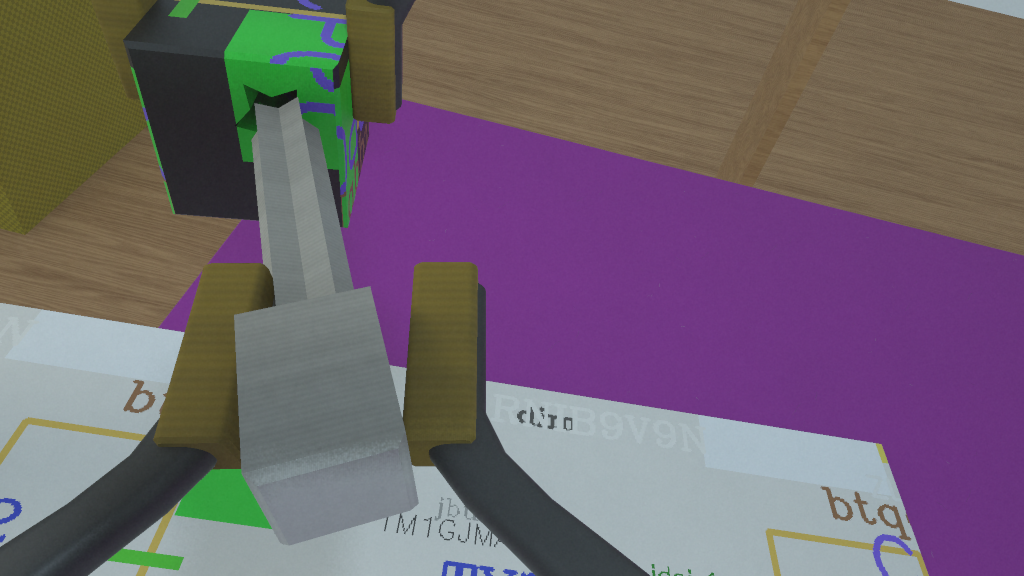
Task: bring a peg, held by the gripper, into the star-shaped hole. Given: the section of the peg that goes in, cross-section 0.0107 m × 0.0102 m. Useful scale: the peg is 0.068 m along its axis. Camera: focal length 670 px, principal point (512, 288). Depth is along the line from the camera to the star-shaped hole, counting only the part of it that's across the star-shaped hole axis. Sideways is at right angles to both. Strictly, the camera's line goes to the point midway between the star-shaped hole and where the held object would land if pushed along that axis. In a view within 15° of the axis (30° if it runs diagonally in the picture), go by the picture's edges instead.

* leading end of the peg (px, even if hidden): (282, 123)
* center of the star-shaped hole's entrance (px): (274, 118)
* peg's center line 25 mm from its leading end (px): (297, 218)
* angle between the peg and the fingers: 19°
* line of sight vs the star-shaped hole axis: 35°
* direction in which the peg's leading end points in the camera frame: [-0.31, -0.69, 0.66]
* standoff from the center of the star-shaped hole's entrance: 1.9 mm
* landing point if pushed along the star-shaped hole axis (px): (285, 116)
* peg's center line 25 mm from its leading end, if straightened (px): (243, 221)
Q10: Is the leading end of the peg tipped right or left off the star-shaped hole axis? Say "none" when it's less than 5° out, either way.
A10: left
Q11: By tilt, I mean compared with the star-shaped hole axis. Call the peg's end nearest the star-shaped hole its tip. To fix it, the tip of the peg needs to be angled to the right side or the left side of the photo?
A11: It needs to be angled to the right side.
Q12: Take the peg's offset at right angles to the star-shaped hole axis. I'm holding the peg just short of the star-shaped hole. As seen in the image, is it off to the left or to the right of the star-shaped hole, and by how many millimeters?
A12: To the right, 1.4 mm
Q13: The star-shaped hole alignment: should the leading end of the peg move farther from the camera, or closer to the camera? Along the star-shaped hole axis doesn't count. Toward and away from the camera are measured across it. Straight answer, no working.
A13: farther
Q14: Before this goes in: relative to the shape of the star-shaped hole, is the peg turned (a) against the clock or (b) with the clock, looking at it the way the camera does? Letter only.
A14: a
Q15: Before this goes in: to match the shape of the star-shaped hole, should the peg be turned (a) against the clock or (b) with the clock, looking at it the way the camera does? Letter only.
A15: b
